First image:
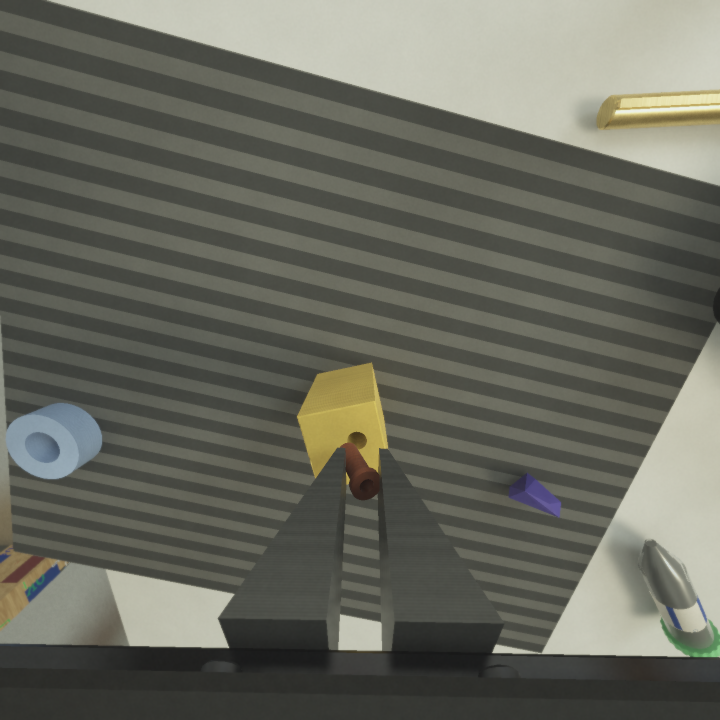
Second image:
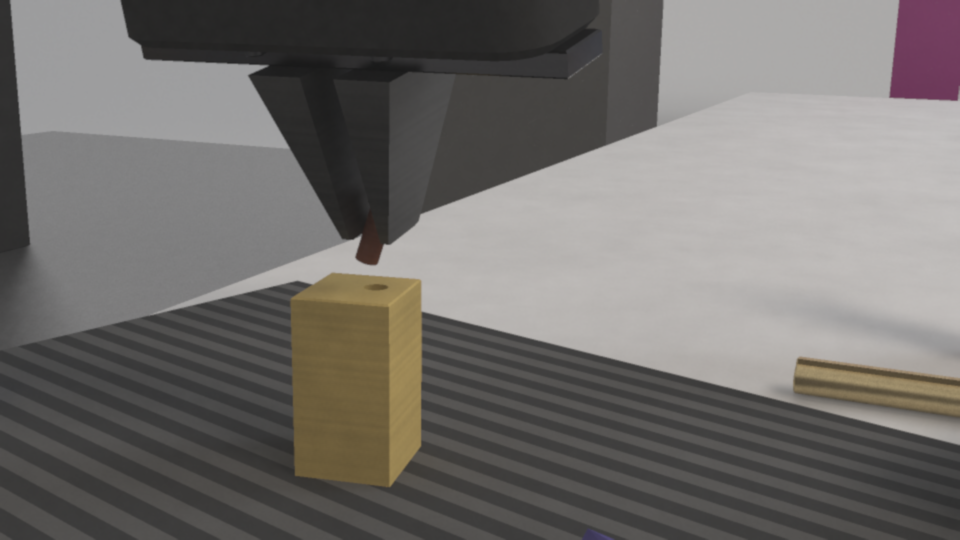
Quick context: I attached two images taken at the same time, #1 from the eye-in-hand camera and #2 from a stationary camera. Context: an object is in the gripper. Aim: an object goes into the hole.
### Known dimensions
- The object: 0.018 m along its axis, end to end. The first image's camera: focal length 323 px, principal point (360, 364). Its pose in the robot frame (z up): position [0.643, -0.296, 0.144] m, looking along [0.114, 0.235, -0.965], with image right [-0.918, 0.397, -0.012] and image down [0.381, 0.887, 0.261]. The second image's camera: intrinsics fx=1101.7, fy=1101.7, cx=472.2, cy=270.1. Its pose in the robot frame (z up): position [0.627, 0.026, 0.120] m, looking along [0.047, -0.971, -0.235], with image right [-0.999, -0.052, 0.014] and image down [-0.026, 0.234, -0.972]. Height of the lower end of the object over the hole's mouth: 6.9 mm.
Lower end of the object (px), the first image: (347, 451)
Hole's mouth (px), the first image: (356, 440)
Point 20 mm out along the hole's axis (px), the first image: (355, 477)
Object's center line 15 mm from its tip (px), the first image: (363, 479)
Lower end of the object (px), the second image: (366, 259)
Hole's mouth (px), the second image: (376, 287)
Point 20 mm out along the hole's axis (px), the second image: (375, 211)
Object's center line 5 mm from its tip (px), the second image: (371, 242)
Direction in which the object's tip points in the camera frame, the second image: [-0.31, 0.88, 0.36]
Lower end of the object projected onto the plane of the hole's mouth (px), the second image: (366, 285)
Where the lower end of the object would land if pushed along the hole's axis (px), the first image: (348, 440)
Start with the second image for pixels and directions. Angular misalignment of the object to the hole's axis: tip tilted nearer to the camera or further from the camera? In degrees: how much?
Further, 10.0°
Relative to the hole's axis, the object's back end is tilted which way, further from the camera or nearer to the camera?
Nearer
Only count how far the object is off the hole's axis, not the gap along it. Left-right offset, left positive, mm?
2.4 mm
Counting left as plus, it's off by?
2.4 mm
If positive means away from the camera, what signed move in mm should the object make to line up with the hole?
-1.5 mm
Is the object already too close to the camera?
No
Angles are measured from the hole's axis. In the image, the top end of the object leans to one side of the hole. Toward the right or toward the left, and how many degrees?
Toward the right, 16.3°
